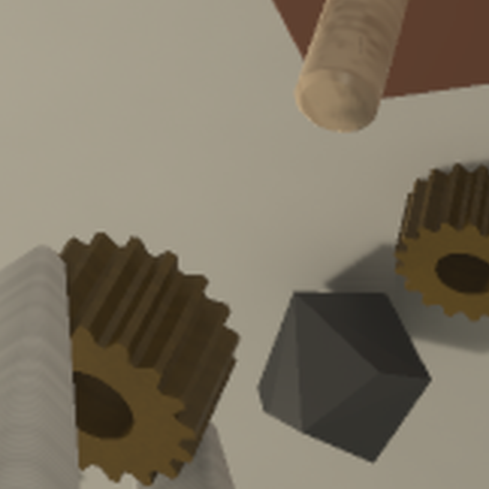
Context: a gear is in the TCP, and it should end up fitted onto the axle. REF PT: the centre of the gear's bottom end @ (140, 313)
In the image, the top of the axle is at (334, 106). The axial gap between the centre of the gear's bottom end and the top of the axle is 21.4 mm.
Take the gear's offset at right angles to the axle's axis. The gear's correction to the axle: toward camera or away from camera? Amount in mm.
Toward camera, 21.1 mm.
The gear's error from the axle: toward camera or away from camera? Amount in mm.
Away from camera, 21.1 mm.
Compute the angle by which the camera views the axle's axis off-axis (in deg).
45
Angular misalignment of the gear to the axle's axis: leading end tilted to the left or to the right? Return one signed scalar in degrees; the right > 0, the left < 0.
+5
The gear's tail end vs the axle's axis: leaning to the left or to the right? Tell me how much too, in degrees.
5° left
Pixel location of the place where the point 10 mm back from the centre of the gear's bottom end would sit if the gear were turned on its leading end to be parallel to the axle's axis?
(111, 385)
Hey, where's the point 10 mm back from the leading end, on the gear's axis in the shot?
(104, 378)
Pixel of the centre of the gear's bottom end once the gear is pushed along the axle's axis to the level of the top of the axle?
(194, 180)
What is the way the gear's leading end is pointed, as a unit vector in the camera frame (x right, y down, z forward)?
[0.42, -0.50, 0.76]
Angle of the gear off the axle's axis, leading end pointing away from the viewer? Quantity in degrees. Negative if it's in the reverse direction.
+4
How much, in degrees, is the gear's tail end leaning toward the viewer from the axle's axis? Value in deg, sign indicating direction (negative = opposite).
+4
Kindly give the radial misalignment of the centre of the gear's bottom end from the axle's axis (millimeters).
24.6
